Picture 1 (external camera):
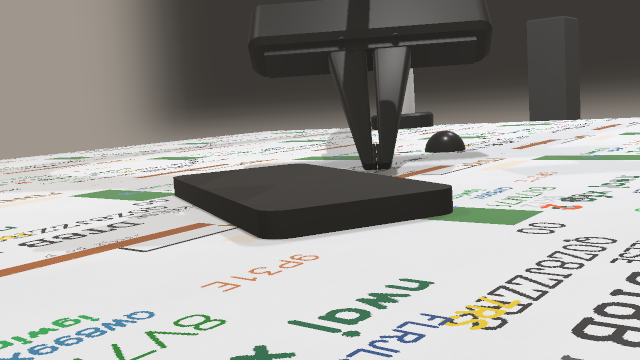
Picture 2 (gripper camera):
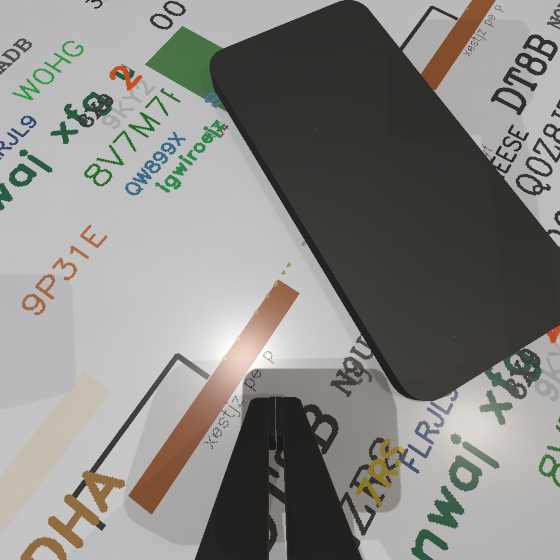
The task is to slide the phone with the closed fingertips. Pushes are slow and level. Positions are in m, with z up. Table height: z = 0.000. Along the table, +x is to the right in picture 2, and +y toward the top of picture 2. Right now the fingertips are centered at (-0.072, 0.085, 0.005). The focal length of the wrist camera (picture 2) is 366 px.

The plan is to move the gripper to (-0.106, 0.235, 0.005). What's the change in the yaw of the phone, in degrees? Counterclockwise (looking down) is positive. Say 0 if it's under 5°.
0
